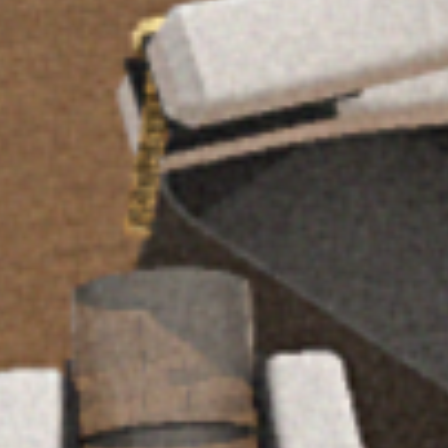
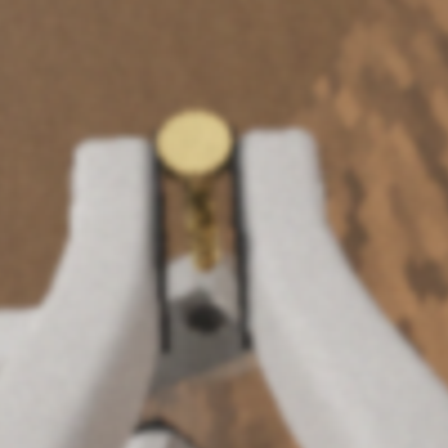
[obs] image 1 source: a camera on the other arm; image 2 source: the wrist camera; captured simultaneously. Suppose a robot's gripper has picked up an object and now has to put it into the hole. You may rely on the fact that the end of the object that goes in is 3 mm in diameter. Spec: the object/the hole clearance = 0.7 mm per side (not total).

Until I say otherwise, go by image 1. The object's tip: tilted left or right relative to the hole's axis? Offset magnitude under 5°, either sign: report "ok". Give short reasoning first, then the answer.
Tip at [136, 233]
10 mm back along its center line: [151, 145]
If it were straight, that would be at [131, 143]
The difference has a component of 19.1 px right
At about 9.4 px/mm, that's 19.1 / 9.4 = 2.0 mm
Its tail end leans asin(2.0 / 10) = 12° that way, so its tip points left
Answer: left

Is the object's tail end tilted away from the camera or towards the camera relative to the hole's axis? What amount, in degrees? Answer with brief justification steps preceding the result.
Tip at [136, 233]
10 mm back along its center line: [151, 145]
If it were straight, that would be at [131, 143]
The difference has a component of 0.9 px away from the camera
At about 2.89 px/mm, that's 0.9 / 2.89 = 0.3 mm
Its tail end leans asin(0.3 / 10) = 2° that way, so its tip points towards the camera
Answer: away, 2°
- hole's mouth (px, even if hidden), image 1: [159, 290]
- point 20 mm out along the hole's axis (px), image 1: [149, 109]
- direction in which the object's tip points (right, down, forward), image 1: [-0.13, 0.96, -0.23]
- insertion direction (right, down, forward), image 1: [0.07, 0.98, -0.19]
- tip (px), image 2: [205, 262]
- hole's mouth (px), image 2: [206, 314]
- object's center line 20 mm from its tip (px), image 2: [196, 160]
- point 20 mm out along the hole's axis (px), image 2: [200, 186]
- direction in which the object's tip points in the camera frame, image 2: [0.00, 0.54, 0.84]
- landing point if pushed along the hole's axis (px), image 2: [207, 299]
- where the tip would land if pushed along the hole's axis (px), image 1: [139, 291]

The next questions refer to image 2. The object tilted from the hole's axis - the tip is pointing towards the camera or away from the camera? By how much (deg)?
away, 12°
